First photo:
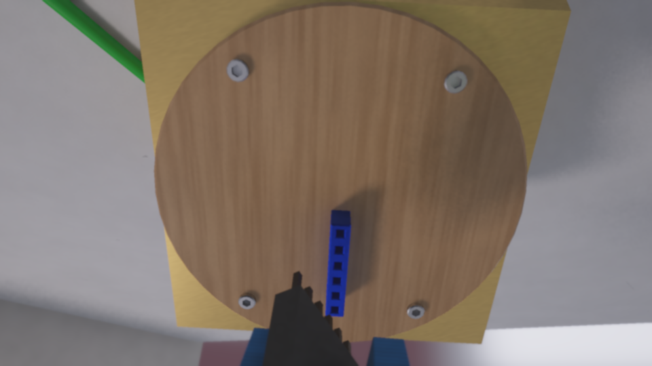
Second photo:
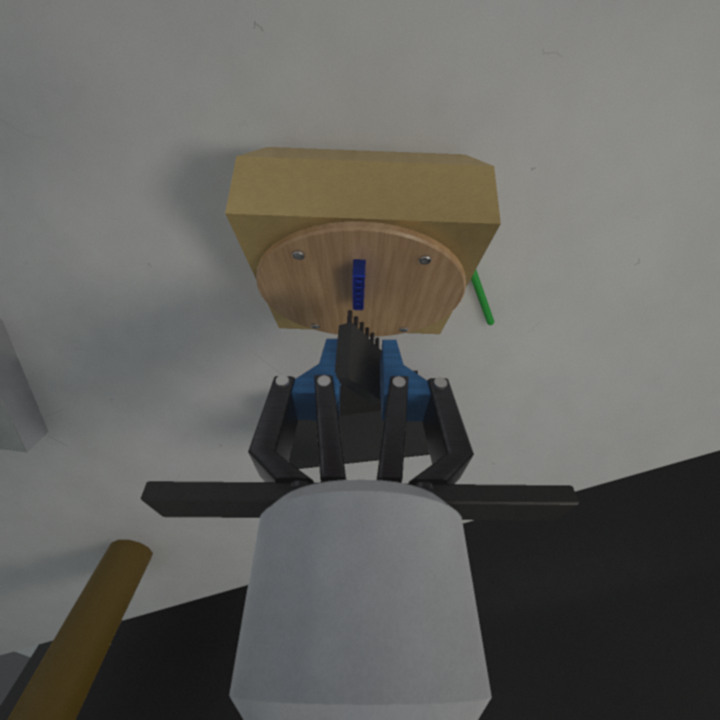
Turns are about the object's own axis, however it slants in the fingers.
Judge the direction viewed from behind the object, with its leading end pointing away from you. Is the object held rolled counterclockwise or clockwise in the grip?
counterclockwise
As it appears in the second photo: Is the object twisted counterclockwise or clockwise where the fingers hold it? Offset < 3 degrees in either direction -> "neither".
counterclockwise
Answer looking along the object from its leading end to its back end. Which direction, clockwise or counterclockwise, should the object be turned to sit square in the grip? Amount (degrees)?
counterclockwise, 30 degrees
